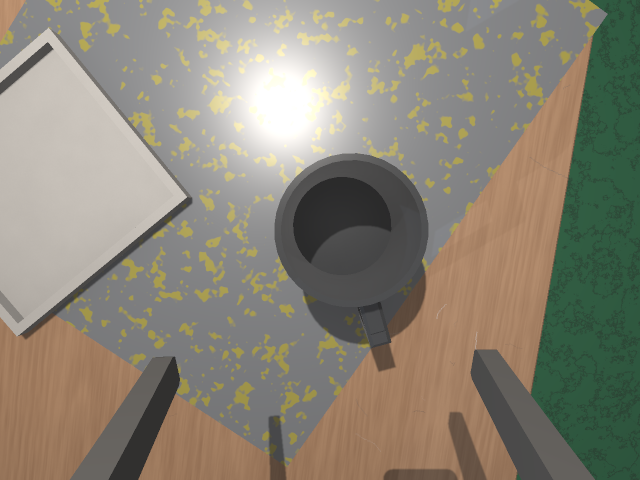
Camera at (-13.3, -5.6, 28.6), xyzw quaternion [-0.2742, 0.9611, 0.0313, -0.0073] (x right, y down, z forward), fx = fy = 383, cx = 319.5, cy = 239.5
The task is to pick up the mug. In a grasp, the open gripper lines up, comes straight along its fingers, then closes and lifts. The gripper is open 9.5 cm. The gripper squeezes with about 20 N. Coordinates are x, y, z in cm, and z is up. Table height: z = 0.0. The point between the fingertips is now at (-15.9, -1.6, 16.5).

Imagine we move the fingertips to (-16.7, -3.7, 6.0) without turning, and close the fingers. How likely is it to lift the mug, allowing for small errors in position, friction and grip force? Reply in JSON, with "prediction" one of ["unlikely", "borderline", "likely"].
{"prediction": "borderline"}
